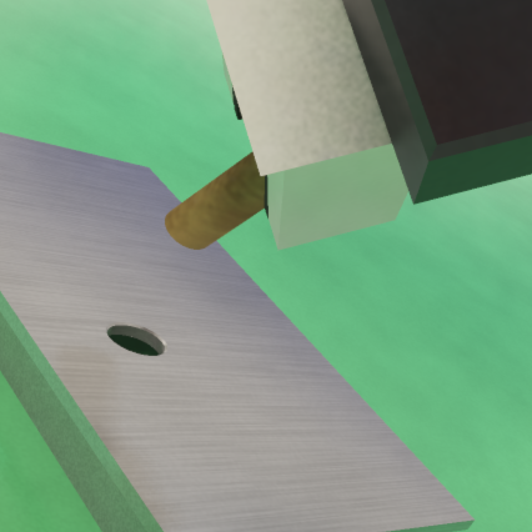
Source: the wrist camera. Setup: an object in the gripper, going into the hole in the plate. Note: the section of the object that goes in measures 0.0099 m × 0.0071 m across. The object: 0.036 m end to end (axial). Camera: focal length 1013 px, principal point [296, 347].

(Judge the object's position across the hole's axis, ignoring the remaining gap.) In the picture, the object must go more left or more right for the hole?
More right
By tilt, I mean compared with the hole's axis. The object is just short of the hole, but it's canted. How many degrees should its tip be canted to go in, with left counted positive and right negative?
-21°
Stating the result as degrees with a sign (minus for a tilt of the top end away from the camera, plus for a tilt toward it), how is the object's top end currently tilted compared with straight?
+21°
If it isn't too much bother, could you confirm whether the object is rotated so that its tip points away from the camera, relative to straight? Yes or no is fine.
Yes
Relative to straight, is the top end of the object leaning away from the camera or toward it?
It leans 21 degrees toward the camera.
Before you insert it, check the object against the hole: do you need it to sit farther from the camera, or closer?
Farther
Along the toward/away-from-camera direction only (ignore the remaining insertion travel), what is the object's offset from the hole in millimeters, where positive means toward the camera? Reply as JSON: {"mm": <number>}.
{"mm": 1.1}
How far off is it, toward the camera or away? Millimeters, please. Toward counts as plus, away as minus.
+1.1 mm
